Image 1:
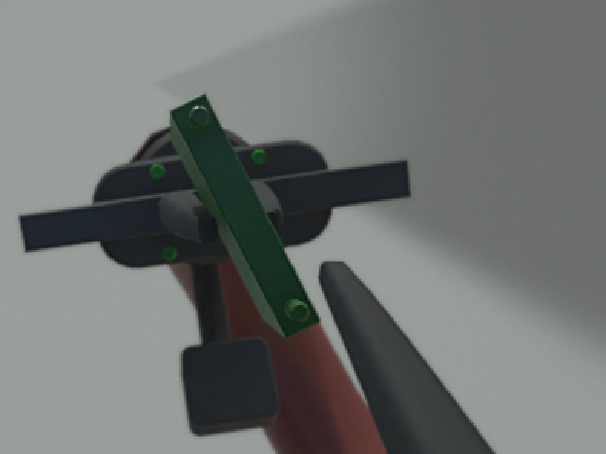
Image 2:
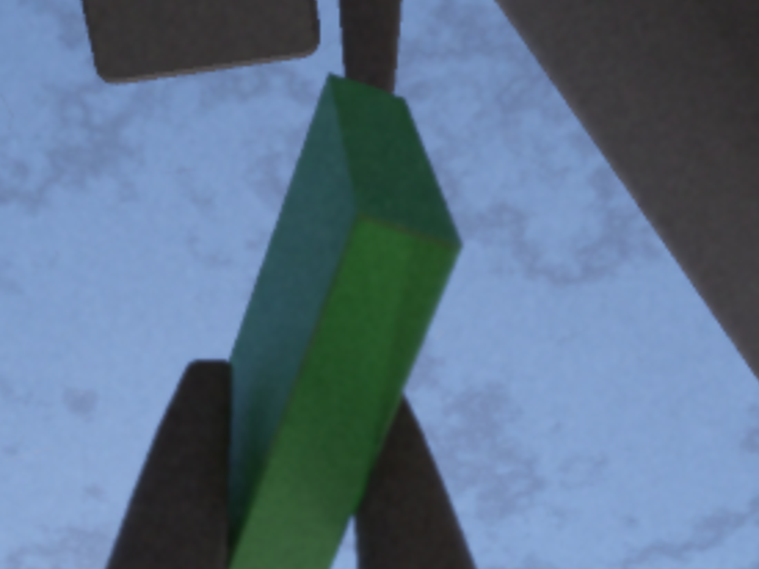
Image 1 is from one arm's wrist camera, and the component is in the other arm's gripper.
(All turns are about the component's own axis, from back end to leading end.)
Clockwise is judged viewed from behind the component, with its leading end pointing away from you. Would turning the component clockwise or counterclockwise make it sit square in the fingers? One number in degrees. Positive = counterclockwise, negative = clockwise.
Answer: 19.1
